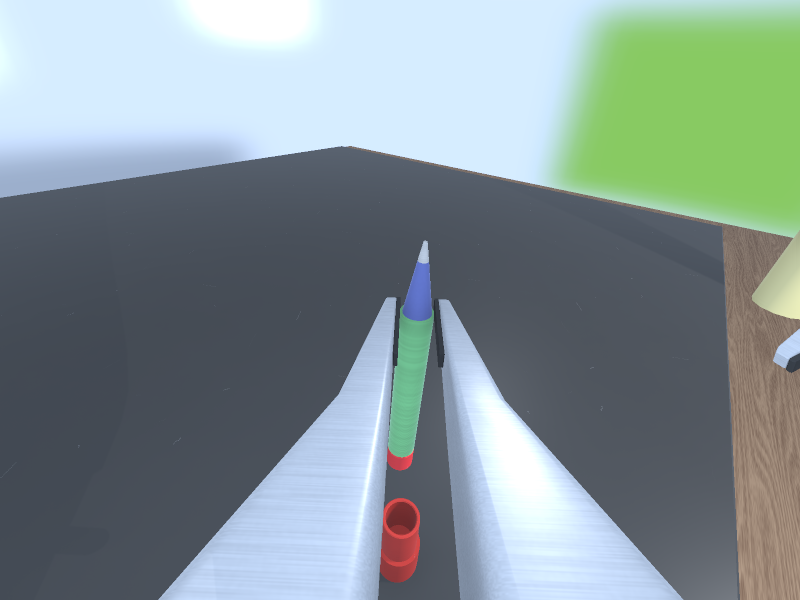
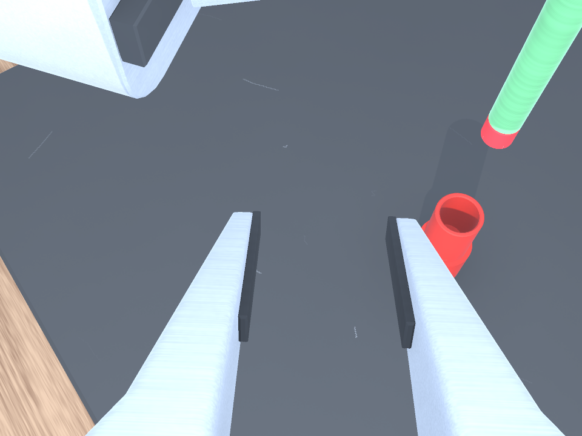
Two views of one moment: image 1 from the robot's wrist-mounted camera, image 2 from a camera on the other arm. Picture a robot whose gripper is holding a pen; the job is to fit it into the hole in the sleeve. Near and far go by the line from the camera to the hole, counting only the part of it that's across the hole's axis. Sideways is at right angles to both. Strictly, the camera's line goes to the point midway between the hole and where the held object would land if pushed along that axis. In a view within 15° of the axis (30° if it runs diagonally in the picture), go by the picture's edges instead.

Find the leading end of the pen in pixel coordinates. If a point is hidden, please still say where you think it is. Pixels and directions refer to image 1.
[399, 459]

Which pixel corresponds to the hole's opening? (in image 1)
[401, 517]

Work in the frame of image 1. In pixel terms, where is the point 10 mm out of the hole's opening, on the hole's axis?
[402, 507]

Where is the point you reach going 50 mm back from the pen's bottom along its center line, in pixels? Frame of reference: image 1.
[409, 375]

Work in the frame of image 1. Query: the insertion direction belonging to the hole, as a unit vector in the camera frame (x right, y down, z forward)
[-0.05, 0.84, 0.55]

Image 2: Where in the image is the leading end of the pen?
[496, 136]

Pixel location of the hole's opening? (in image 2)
[459, 214]

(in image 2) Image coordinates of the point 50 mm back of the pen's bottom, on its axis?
[551, 36]

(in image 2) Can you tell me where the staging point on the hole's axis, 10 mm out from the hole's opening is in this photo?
[466, 202]

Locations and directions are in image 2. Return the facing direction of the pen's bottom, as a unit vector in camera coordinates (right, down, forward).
[-0.01, 0.42, 0.91]

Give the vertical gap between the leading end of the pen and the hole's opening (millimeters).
51.6 mm

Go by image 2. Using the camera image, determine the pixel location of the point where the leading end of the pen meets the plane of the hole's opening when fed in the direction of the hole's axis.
[459, 206]

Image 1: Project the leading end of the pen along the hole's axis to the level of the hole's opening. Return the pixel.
[394, 518]

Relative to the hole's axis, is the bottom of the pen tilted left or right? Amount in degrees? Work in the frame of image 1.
Left, 1°

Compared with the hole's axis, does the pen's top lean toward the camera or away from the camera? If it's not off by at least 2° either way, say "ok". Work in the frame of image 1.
ok
